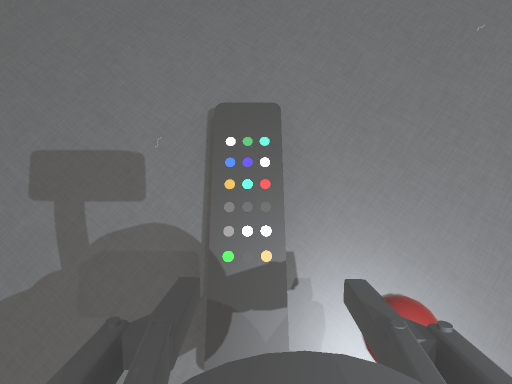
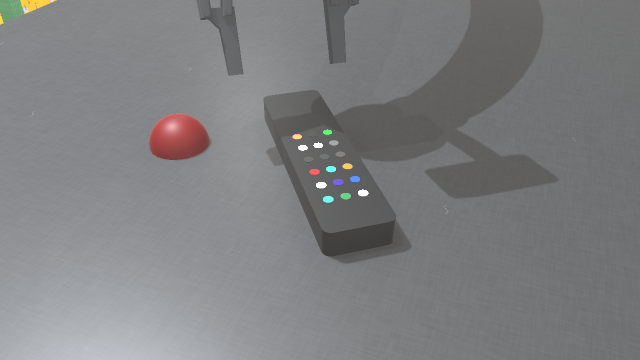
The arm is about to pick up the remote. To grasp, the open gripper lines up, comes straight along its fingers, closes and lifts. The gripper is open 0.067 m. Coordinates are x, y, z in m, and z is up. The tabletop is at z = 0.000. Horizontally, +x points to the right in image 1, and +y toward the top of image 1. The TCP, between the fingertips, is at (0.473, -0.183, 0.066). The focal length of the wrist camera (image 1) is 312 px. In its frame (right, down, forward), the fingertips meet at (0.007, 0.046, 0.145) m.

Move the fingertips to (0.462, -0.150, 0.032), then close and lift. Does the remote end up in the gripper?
No

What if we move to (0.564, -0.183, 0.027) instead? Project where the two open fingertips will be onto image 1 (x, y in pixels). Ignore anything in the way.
(366, 289) and (480, 291)

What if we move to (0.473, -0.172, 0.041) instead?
(208, 267) and (329, 268)

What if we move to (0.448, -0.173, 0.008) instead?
(178, 273) and (280, 274)

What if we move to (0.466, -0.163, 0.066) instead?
(186, 245) and (324, 247)

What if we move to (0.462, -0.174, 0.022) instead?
(194, 273) and (304, 275)

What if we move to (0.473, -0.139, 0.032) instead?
(213, 213) and (322, 214)
